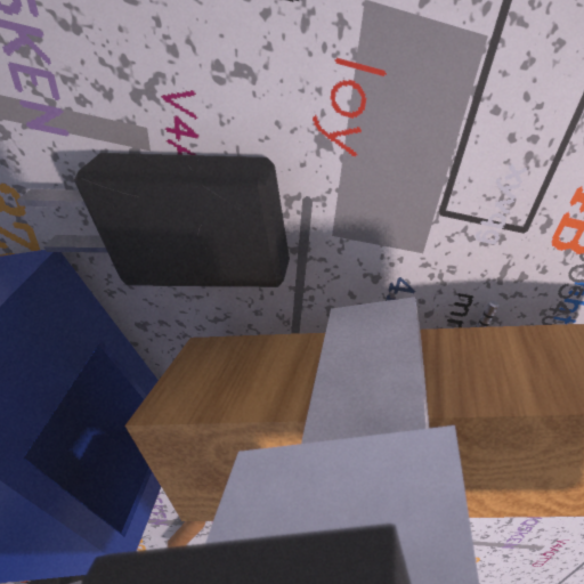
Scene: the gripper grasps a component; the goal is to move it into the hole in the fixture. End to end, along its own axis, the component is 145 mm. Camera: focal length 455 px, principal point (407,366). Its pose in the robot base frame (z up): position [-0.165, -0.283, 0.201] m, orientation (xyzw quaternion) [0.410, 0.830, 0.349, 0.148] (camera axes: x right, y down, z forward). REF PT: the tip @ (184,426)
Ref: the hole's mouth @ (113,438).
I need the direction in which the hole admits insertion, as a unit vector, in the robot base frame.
[0.72, -0.69, 0.00]

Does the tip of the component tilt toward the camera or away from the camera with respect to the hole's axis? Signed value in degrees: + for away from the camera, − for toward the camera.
-1

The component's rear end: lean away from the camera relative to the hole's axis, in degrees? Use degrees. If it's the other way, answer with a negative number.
1

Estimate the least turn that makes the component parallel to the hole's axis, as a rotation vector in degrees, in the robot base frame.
[-2, -2, 4]

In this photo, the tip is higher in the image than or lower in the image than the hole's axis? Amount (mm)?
Higher, 1 mm

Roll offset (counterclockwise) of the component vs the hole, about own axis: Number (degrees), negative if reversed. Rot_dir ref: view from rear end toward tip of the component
-8

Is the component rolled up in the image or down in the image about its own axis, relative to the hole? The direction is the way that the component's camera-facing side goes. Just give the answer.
Up
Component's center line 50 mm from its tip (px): (347,422)
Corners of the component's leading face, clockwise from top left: (188,340), (224,427), (179,517), (125,425)
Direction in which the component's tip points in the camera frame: [-1.00, 0.03, 0.05]
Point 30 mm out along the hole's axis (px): (207,427)
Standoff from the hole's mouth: 23 mm
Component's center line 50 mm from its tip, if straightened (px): (346,407)
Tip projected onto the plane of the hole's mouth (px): (112,435)
